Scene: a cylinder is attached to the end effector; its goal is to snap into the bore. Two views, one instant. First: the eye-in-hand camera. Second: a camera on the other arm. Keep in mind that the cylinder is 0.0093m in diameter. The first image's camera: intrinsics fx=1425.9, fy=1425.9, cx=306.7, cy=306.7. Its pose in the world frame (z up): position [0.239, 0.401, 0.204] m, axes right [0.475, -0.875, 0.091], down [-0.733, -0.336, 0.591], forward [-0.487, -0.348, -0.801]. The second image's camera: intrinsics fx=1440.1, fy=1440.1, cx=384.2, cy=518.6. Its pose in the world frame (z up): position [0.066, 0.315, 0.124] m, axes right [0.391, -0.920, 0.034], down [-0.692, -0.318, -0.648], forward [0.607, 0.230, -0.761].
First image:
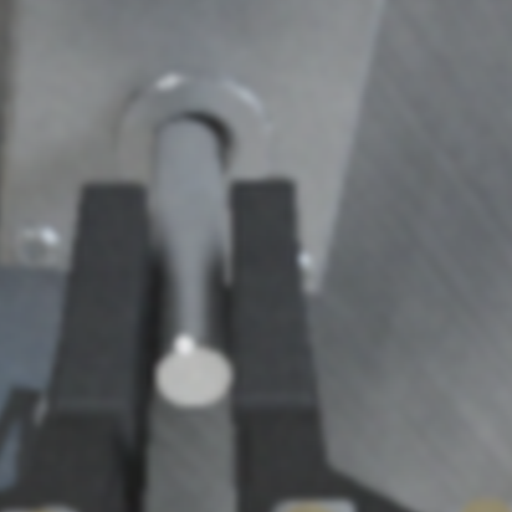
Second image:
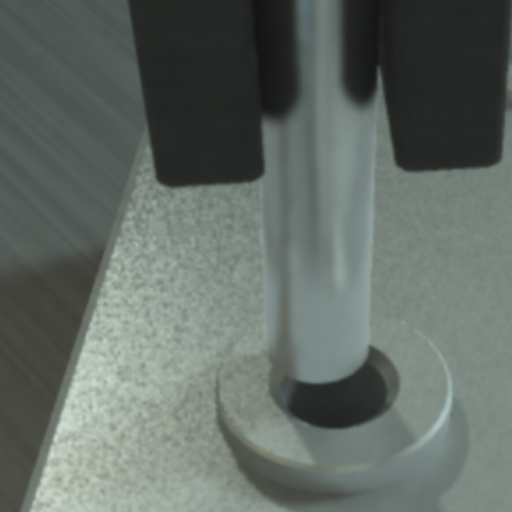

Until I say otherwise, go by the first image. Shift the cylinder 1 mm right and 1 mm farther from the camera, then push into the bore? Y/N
Yes. It's already straight, so go ahead.
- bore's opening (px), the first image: (194, 147)
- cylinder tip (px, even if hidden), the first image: (183, 148)
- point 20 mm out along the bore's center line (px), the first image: (198, 227)
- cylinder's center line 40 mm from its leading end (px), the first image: (191, 324)
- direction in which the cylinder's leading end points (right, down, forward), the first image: [-0.09, -0.59, 0.80]
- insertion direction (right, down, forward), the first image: [-0.09, -0.59, 0.80]
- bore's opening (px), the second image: (334, 381)
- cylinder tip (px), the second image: (317, 353)
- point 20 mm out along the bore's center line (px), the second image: (335, 203)
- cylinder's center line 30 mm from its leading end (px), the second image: (316, 57)
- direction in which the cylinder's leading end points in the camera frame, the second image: [-0.03, 0.65, 0.76]
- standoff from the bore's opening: 2 mm
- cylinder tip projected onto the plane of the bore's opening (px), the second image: (317, 371)
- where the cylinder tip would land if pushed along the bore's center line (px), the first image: (183, 139)
